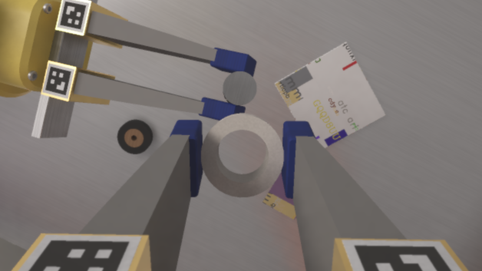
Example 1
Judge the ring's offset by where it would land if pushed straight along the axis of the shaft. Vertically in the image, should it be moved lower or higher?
Higher
